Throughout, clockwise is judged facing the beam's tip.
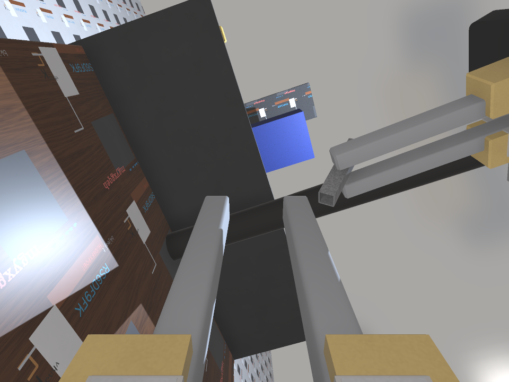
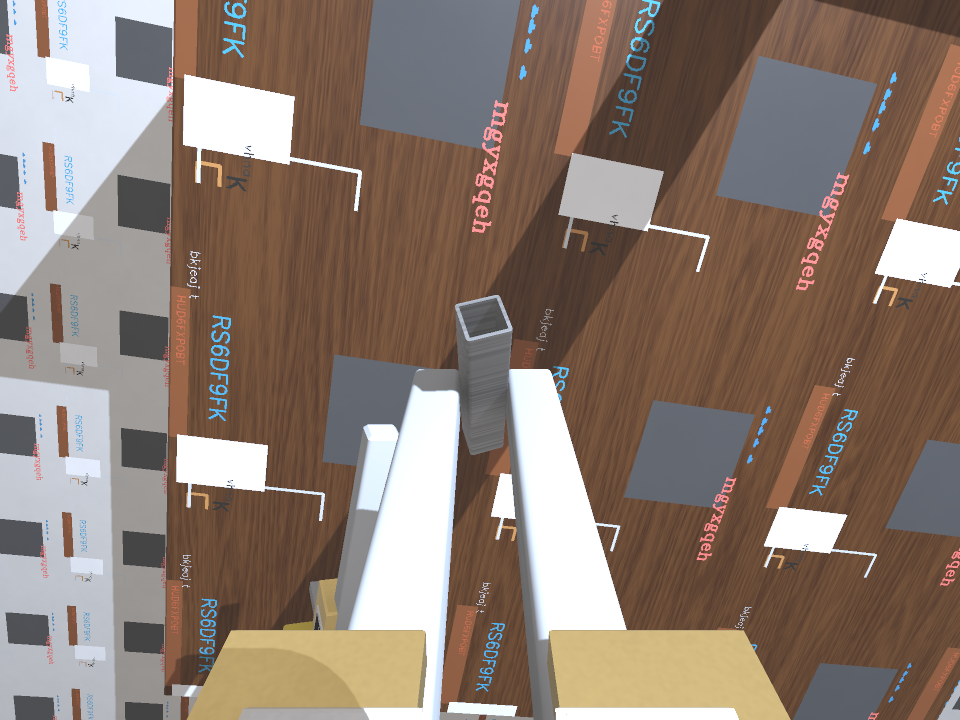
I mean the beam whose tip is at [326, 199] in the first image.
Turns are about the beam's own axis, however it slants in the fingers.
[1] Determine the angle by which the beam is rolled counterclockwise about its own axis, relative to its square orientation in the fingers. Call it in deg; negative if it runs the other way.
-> -17
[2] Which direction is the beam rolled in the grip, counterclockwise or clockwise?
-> Clockwise
